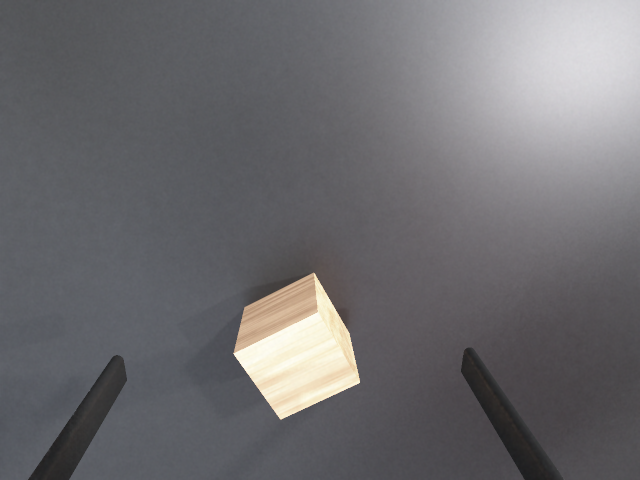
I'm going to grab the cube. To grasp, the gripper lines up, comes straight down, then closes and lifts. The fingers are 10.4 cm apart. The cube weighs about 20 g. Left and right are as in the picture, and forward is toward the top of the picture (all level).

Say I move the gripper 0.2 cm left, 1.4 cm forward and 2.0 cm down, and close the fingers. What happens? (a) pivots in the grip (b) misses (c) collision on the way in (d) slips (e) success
d
